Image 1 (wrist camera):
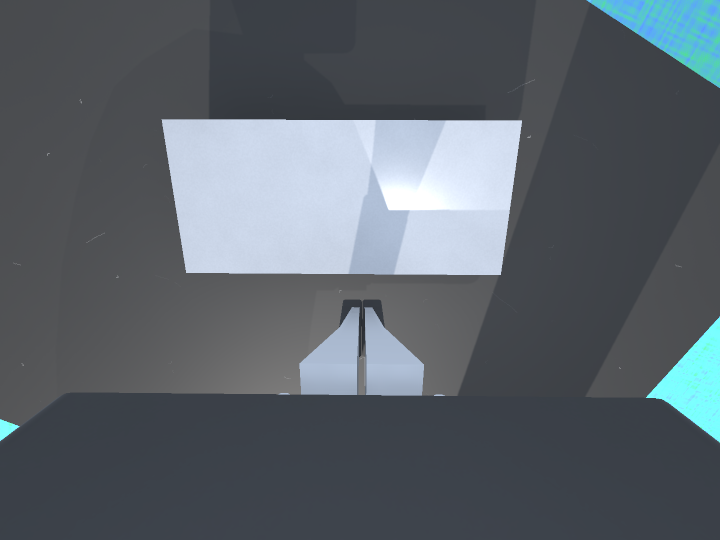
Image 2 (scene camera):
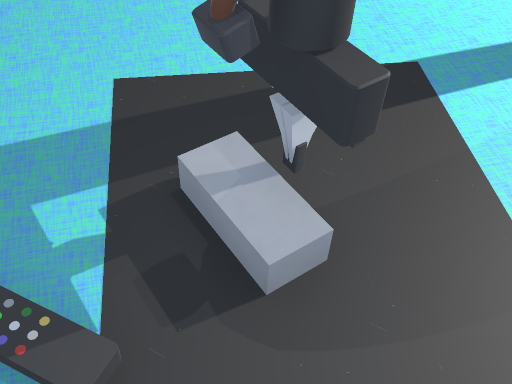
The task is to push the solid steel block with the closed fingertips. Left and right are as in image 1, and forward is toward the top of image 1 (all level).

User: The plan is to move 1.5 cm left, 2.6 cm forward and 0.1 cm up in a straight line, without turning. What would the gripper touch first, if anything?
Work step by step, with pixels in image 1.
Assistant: Path of the gripper's tip: (362, 310) to (327, 256)
Height above the table: 3.5 cm to 3.6 cm
After 1.6 cm, a finger hits the solid steel block at (345, 272).
Answer: The solid steel block
